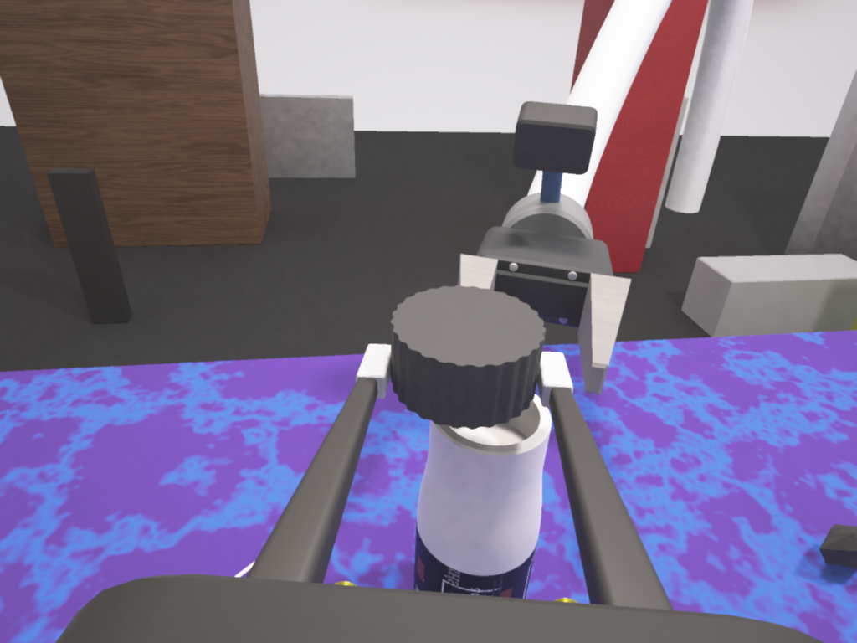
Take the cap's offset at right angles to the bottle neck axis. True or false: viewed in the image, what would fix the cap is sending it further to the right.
True
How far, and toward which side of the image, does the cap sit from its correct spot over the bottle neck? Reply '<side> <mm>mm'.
left 11.0mm
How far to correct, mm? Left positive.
-11.0 mm
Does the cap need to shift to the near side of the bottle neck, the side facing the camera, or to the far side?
far
